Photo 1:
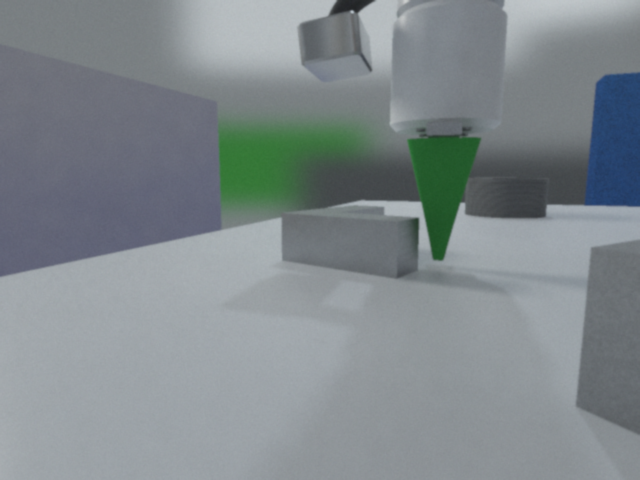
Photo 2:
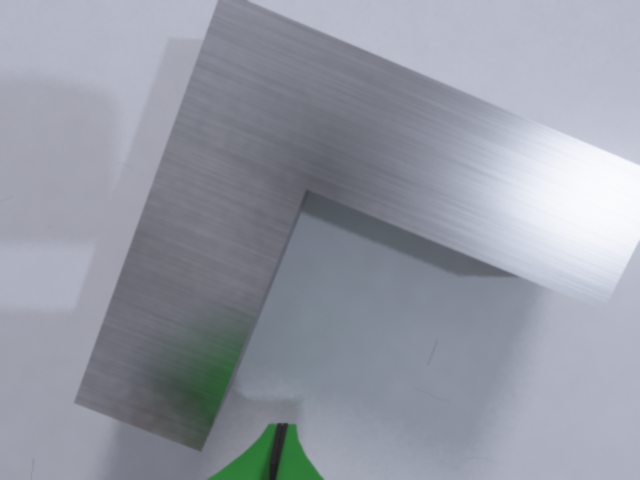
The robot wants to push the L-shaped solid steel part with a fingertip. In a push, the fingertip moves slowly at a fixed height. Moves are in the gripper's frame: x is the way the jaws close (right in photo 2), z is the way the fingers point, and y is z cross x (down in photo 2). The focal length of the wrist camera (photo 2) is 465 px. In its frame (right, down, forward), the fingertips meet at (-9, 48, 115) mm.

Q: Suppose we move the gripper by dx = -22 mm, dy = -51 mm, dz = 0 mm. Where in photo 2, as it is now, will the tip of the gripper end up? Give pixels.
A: (187, 227)

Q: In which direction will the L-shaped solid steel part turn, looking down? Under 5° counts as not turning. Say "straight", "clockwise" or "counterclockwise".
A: clockwise
